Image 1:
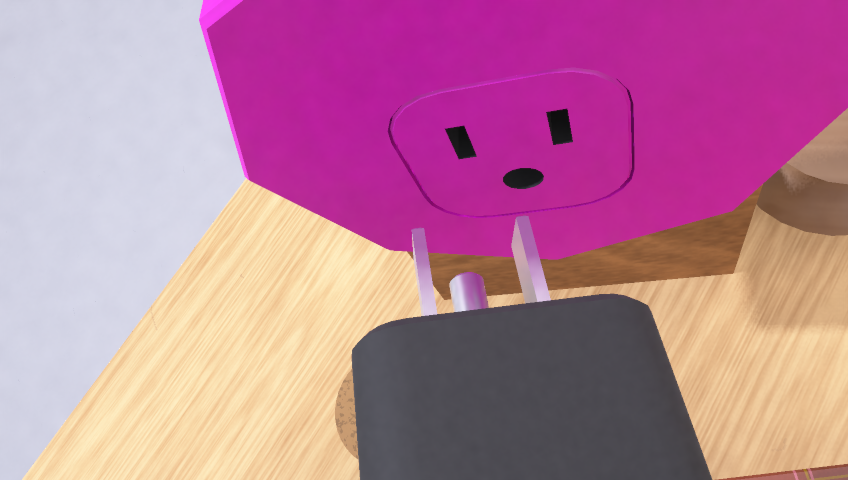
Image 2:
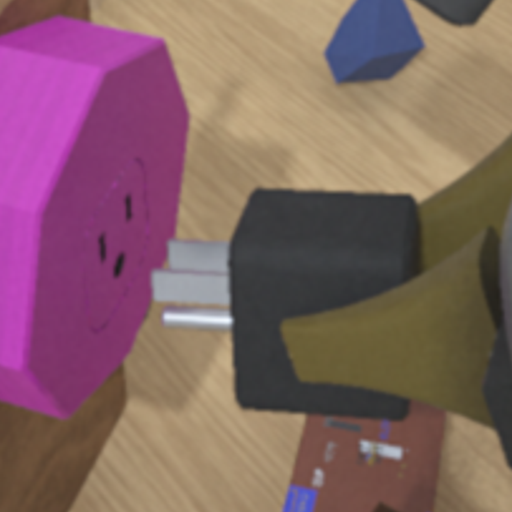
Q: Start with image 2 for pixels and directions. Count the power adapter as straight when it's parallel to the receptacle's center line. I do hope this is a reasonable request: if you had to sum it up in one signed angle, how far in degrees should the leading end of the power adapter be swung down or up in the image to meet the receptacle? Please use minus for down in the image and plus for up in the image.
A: +11°

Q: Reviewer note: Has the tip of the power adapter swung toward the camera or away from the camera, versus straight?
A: The tip has swung 3° toward the camera.

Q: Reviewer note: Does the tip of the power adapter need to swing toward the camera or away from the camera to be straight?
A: The tip needs to swing 3° away from the camera.

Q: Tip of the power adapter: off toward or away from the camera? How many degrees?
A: Toward, 3°

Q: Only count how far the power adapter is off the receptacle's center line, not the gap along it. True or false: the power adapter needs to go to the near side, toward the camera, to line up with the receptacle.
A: False

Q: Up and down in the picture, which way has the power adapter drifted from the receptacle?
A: Down

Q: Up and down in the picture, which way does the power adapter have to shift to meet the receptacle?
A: Up

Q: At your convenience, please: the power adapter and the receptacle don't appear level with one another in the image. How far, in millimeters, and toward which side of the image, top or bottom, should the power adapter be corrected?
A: Toward the top, 6.7 mm
